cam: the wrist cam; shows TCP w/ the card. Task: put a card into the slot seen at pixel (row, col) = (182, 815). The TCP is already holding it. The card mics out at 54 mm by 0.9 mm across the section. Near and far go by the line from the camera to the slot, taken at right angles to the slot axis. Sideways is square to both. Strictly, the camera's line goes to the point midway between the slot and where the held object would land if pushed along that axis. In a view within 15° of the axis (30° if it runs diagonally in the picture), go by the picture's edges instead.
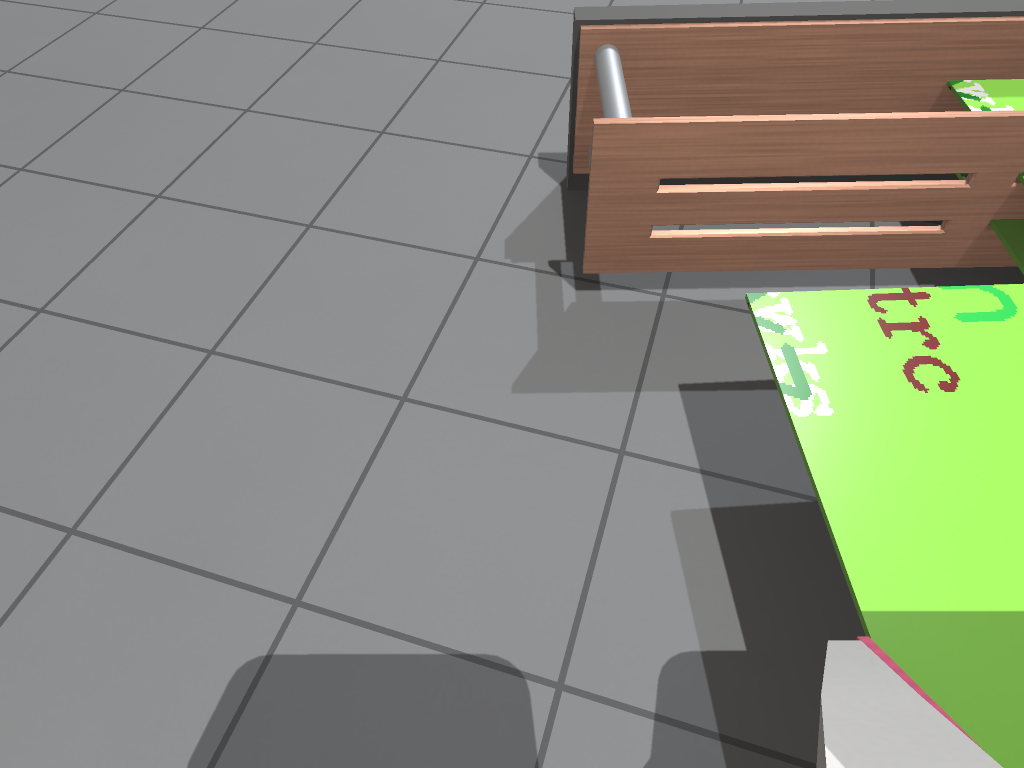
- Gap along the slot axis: 29 mm
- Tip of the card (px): [923, 288]
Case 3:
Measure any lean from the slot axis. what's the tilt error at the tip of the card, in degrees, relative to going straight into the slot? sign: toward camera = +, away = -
+2°
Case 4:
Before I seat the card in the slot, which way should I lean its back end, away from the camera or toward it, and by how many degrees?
Toward the camera, by 2 degrees.
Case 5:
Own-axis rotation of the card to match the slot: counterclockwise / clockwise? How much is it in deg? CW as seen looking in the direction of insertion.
1 deg counterclockwise
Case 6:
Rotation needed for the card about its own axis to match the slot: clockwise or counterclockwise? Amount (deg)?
1 deg counterclockwise
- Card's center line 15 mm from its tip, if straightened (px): [962, 363]
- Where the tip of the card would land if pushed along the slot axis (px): [862, 173]
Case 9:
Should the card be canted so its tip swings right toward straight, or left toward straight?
Right
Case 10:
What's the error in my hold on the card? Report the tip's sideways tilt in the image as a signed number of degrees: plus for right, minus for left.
-2°
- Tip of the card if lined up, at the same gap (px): [867, 297]
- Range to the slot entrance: 14.4 cm
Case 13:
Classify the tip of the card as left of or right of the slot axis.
Right
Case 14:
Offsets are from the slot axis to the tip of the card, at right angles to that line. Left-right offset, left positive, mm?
-7 mm
